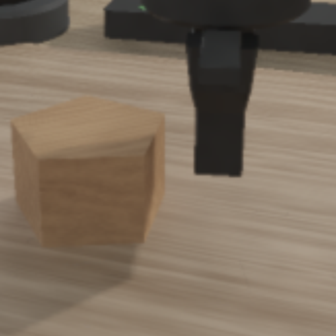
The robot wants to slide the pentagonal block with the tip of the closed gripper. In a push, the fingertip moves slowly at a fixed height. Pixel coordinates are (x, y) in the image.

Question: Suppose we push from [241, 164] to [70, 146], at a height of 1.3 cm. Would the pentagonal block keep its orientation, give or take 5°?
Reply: No.
